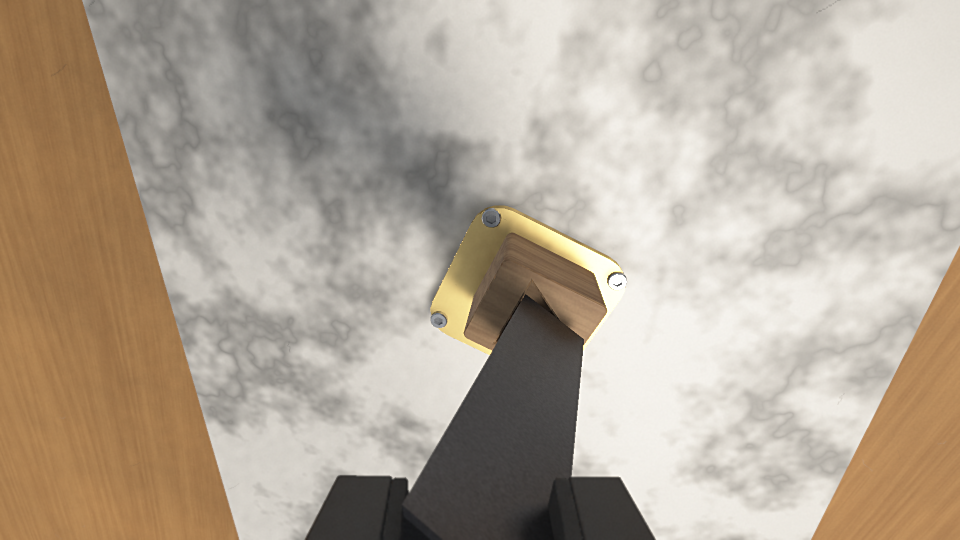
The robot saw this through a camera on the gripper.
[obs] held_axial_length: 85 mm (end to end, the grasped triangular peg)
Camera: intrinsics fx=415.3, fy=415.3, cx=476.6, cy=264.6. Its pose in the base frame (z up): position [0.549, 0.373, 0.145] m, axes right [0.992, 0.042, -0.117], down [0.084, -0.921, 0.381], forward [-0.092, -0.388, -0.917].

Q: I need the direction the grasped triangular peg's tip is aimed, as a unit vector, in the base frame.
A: [0.17, -0.15, -0.97]
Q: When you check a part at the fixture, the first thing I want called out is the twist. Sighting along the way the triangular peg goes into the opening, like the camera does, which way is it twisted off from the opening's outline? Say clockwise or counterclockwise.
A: counterclockwise
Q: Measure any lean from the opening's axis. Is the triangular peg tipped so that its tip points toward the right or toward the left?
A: Its tip points toward the right.
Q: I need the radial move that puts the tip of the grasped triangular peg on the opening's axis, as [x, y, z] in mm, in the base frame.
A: [-2.8, 0.7, 0.0]
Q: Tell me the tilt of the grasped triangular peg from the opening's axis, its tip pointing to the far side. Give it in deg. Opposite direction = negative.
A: 10
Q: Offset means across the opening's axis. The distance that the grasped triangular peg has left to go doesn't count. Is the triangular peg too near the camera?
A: No
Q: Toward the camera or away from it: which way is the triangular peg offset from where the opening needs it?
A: Away
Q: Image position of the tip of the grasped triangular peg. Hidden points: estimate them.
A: (542, 330)
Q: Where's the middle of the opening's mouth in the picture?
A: (533, 323)
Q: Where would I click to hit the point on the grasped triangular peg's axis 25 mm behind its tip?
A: (529, 367)
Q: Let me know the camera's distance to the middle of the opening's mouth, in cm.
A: 13.3 cm
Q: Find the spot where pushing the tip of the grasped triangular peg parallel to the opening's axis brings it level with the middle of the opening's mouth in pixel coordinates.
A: (541, 326)
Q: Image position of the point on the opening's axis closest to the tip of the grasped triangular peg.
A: (533, 327)
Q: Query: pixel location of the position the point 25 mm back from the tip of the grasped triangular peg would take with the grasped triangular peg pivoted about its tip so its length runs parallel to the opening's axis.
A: (544, 382)
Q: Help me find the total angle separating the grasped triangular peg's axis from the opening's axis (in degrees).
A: 13
